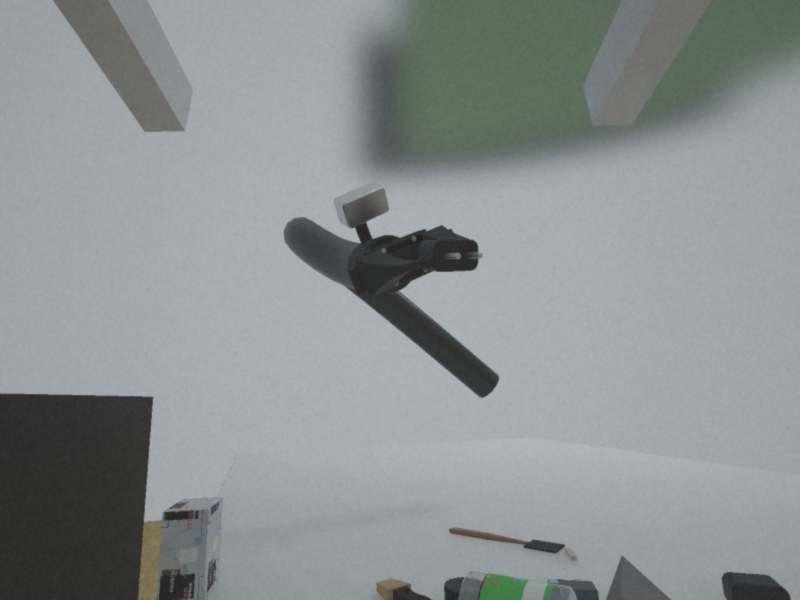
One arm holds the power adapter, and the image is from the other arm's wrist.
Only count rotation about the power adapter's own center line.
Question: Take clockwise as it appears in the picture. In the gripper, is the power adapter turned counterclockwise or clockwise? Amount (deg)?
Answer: clockwise, 19°
